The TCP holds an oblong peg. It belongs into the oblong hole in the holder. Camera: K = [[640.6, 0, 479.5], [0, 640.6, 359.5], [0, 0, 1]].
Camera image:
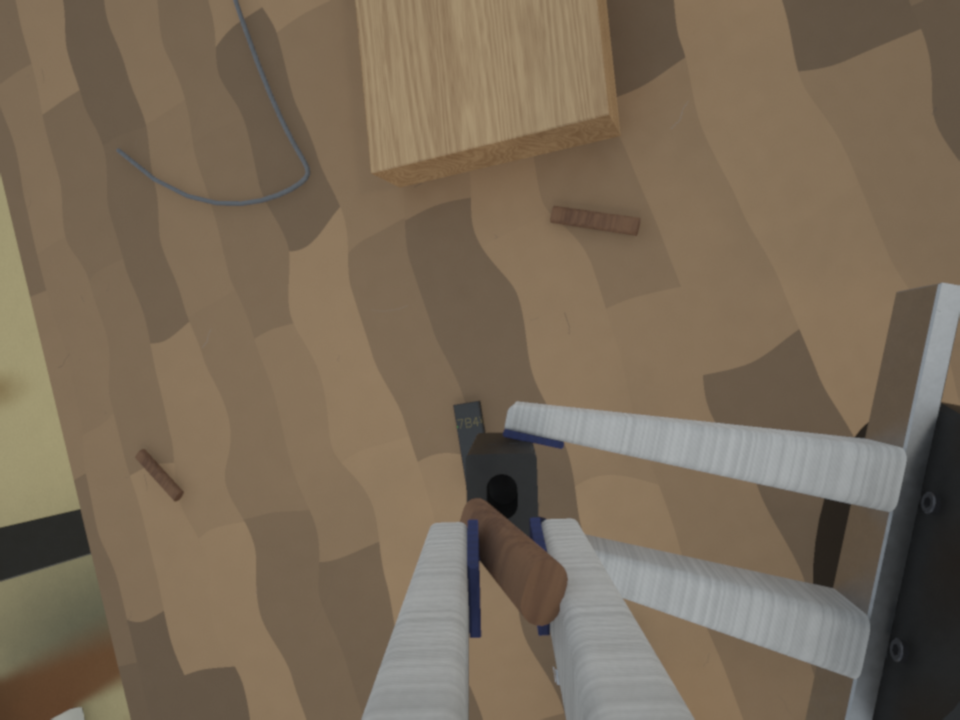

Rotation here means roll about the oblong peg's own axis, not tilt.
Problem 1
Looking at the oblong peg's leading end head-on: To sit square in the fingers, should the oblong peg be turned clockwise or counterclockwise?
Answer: clockwise

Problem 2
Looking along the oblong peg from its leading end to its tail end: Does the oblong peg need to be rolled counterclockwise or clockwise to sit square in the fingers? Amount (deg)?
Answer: 18.6° clockwise
